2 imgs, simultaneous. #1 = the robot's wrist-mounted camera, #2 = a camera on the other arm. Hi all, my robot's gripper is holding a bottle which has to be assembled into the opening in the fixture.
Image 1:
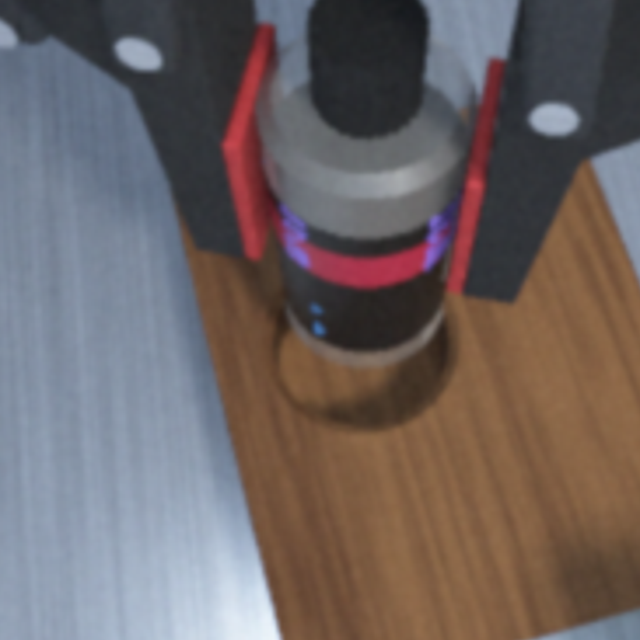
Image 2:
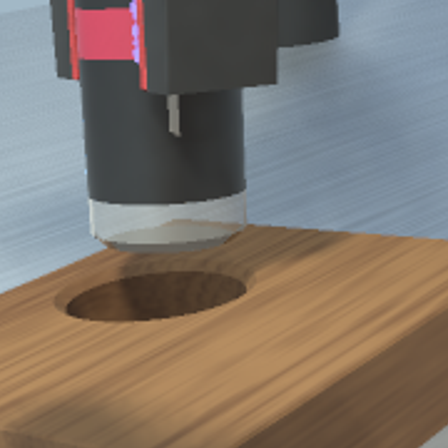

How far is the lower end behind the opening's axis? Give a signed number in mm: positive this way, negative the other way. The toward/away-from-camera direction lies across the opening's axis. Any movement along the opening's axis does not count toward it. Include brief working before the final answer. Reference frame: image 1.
Image 1: lower end at (364, 300), opening at (361, 337)
Image 2: lower end at (169, 238), opening at (154, 288)
Let g be the gap along the axis, d the offset away from image 1's camera, and s the offset to the right in image 1
s ≈ 0.3 mm
In image 1 it looks 6.5 mm out along the axis: 0.33 g + 0.94 d = 6.5
In image 2 it looks 8.2 mm out along the axis: 0.96 g + 0.15 d - 0.24 s = 8.2
Solving: g = 8.0 mm, d = 4.1 mm
=> 4.1
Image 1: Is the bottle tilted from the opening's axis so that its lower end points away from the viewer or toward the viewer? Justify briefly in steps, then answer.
If it were straight, the bottle would be seen about 22° from end-on
It's seen about 26° from end-on
Its top leans 26 - 22 = 4° away from the viewer, so its lower end points toward the viewer
=> Toward
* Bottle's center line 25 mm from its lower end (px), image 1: (365, 225)
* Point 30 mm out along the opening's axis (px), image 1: (363, 270)
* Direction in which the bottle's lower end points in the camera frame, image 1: [0.00, 0.40, 0.92]
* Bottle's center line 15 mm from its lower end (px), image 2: (164, 151)
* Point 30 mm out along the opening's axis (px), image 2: (133, 116)
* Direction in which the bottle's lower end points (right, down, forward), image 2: [0.05, 0.96, 0.29]
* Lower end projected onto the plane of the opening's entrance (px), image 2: (174, 282)
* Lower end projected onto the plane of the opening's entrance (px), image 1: (363, 316)
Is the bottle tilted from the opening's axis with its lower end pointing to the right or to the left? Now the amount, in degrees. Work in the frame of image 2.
4° left
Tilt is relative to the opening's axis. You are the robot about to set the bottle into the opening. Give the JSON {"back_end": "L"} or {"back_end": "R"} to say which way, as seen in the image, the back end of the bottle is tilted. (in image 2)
{"back_end": "R"}
